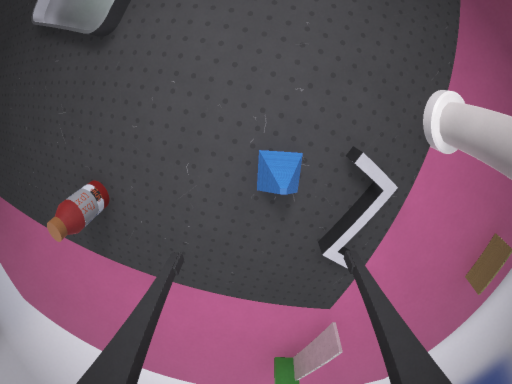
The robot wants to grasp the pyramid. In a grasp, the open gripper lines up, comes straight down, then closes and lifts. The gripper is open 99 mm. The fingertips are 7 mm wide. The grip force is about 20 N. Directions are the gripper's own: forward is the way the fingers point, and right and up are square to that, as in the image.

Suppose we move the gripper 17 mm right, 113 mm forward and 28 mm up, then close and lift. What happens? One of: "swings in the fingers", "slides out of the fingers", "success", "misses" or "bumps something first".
misses

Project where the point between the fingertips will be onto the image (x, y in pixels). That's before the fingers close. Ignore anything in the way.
(279, 156)

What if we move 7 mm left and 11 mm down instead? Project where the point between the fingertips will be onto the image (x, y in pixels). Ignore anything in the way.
(251, 270)

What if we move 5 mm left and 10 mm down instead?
(255, 270)

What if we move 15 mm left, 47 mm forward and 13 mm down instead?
(244, 229)

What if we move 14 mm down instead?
(264, 273)

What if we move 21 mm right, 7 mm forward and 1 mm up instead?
(297, 248)

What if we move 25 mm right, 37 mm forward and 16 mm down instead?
(295, 239)

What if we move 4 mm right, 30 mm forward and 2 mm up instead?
(269, 226)

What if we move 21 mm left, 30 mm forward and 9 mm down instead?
(235, 238)
